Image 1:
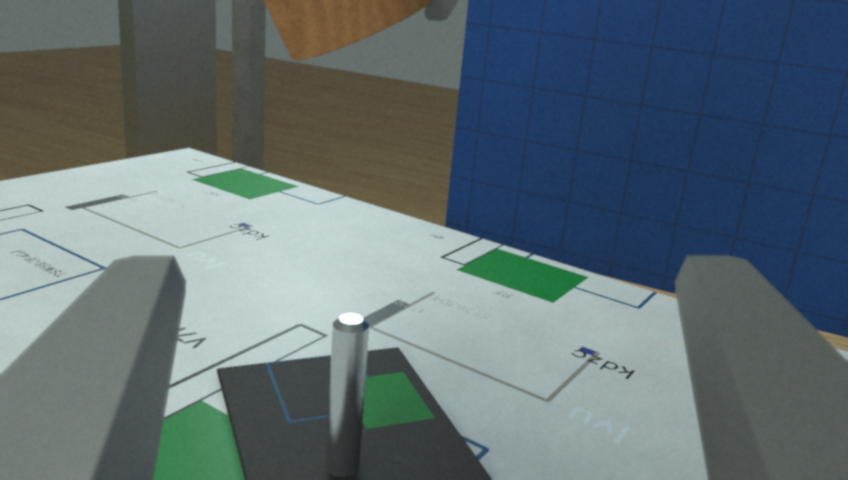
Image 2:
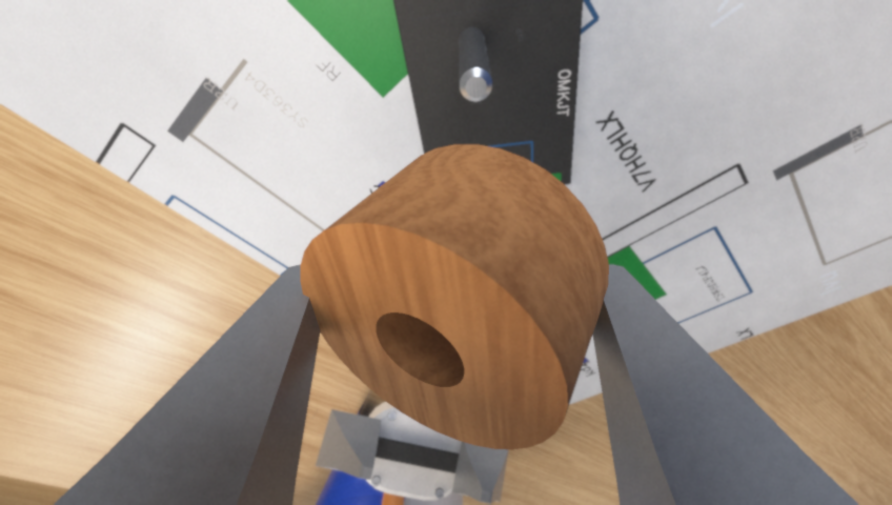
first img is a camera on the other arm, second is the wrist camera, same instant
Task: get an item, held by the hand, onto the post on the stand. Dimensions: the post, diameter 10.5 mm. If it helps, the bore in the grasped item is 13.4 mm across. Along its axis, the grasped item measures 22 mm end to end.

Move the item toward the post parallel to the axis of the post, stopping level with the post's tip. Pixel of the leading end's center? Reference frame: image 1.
(346, 316)
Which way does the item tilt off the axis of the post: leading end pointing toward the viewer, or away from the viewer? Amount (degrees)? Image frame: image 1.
away, 3°
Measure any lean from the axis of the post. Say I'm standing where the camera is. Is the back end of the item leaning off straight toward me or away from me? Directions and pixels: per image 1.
Toward
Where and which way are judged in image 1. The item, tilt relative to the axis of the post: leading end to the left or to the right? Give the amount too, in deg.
right, 27°
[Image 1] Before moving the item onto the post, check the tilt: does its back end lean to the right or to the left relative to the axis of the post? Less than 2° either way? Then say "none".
left
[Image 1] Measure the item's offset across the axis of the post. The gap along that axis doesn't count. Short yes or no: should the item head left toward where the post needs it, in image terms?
No
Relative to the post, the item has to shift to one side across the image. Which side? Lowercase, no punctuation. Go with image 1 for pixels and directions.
right
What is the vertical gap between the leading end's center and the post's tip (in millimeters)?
80.2 mm
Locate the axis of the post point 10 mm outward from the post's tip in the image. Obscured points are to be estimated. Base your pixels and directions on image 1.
(353, 286)
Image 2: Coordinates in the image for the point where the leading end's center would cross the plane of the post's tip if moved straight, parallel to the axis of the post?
(472, 82)
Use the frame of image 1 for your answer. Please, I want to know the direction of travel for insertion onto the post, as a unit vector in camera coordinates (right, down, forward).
[-0.09, 0.94, 0.34]
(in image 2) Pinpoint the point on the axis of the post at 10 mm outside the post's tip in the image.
(477, 99)
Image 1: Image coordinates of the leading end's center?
(363, 27)
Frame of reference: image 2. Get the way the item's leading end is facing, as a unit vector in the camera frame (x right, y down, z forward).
[0.46, -0.57, 0.68]
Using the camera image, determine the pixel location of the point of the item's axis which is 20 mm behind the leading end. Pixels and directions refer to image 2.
(425, 341)
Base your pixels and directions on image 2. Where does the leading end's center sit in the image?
(486, 255)
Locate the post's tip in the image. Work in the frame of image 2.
(476, 87)
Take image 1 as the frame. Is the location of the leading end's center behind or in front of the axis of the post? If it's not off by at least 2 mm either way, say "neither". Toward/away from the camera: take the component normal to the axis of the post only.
neither
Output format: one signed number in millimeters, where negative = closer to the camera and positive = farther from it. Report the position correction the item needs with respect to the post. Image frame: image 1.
-1.3
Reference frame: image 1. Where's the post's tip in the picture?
(351, 318)
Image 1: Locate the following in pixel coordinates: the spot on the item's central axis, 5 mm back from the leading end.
(354, 8)
